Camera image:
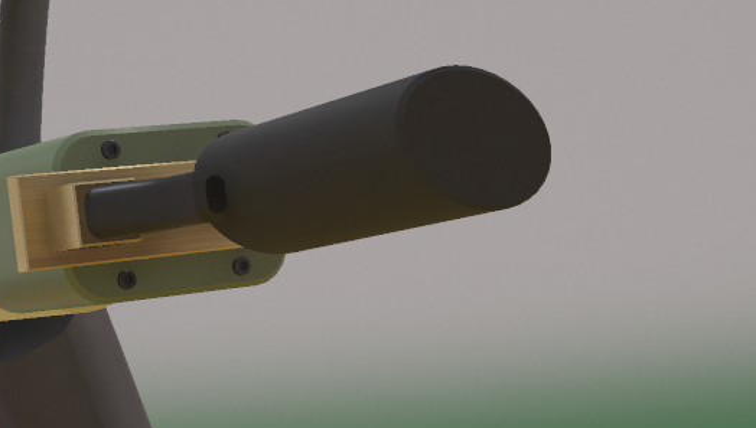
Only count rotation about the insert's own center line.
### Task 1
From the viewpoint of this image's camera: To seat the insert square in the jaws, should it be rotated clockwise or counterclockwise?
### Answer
counterclockwise

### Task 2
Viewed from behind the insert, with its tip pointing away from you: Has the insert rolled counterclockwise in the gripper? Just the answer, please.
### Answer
yes

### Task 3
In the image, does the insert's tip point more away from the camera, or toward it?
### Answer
toward

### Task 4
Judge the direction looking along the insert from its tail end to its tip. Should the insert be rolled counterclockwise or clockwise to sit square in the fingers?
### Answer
clockwise
